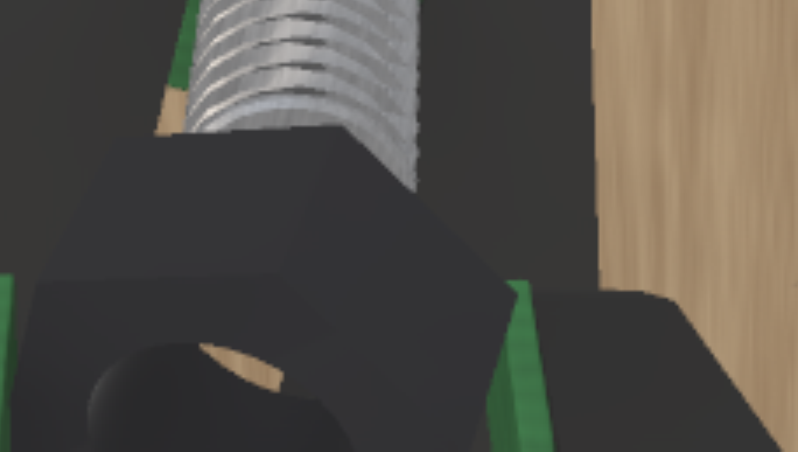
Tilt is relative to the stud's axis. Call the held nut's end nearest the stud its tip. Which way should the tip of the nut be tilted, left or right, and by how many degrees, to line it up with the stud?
Left, 13 degrees
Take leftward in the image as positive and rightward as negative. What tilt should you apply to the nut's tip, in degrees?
13°
